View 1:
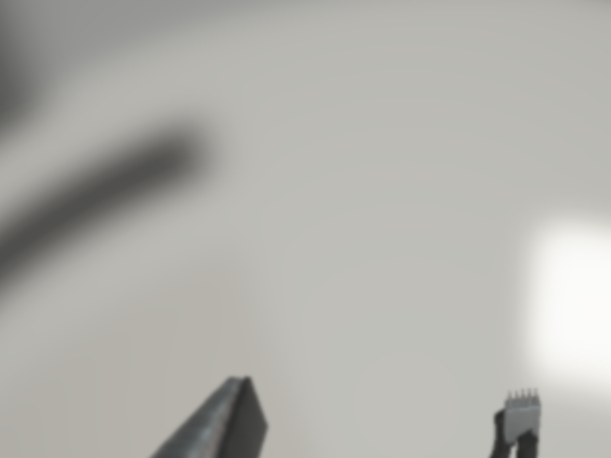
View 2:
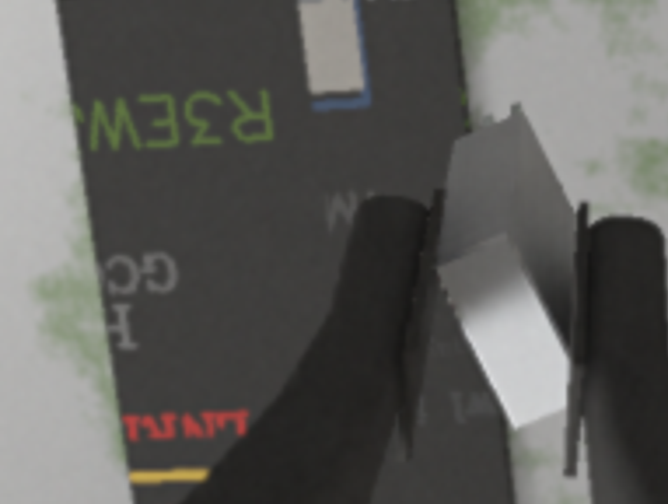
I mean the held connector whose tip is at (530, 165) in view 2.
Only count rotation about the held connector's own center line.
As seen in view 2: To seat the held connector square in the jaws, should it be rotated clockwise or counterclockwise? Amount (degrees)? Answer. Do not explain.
30° clockwise
